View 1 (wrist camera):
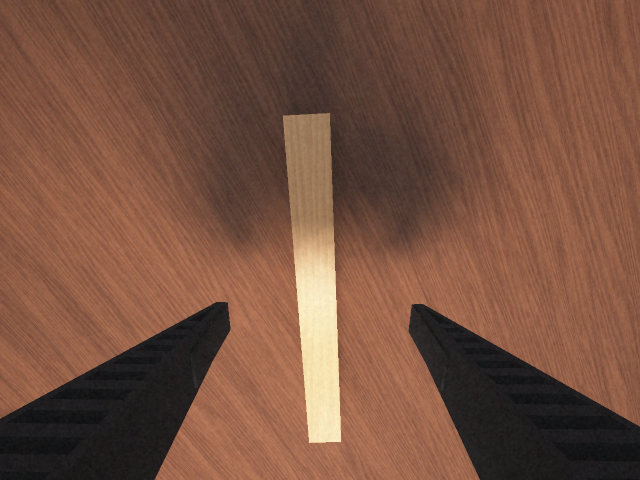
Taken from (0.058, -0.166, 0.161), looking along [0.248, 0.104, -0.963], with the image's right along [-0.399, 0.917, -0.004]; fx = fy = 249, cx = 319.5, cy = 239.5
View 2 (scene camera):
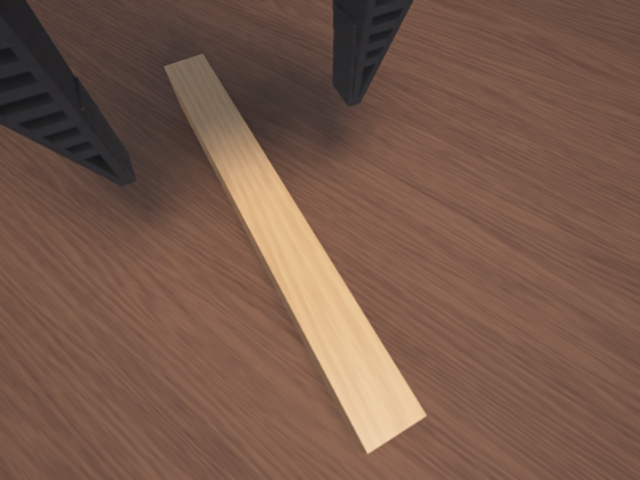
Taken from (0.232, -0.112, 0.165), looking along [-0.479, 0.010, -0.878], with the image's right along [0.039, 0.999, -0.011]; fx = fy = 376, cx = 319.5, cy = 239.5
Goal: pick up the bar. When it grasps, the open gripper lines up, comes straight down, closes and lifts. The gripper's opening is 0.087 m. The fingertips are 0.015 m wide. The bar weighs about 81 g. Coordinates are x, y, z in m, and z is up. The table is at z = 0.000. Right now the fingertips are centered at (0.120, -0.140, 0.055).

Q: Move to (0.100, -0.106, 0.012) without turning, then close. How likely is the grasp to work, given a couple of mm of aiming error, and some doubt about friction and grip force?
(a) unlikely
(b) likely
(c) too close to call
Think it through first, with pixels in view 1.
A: Open fingertips: (312, 271) and (447, 272)
Their height above the table: 0.012 m
Way in: a finger hits the bar at (309, 292).
Answer: a

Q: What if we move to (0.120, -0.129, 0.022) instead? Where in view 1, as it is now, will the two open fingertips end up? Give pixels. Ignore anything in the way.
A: (264, 291) and (406, 293)

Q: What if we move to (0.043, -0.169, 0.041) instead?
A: (232, 137) and (425, 138)
